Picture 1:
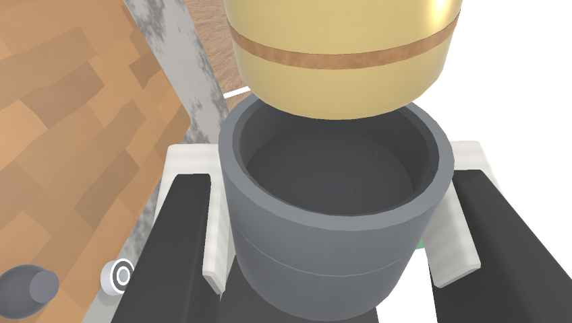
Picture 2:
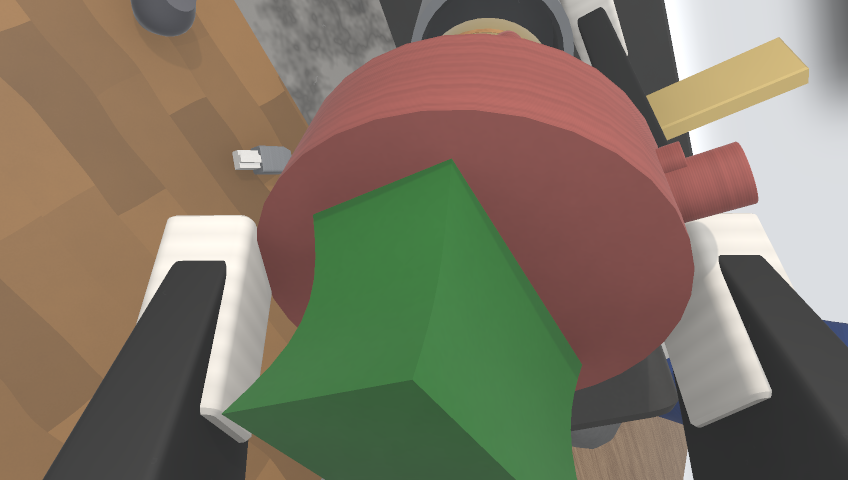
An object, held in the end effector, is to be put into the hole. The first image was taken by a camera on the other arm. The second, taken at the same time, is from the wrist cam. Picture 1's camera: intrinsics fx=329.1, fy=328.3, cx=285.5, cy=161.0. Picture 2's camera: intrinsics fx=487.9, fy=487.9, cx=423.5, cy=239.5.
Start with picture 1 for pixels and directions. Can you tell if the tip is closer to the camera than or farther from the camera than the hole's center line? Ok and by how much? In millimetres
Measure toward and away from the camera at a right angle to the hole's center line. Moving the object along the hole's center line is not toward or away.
0.6 mm farther
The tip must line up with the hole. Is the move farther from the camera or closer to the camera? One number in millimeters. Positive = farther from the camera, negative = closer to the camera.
-0.6
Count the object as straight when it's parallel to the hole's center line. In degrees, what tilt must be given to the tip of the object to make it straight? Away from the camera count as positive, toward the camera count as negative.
-3°
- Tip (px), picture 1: (336, 61)
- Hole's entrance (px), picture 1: (333, 134)
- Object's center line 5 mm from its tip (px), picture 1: (337, 25)
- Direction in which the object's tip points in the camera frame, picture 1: [0.08, 0.70, 0.71]
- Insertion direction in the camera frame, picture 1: [-0.02, 0.72, 0.69]
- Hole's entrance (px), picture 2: (490, 61)
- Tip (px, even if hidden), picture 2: (486, 81)
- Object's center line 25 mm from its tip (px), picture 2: (478, 149)
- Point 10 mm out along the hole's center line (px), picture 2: (491, 78)
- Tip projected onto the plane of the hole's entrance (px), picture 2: (484, 60)
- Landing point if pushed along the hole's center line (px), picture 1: (327, 132)
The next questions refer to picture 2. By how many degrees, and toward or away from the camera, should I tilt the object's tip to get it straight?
4 degrees, away from the camera.
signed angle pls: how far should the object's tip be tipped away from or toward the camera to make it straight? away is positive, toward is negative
+4°
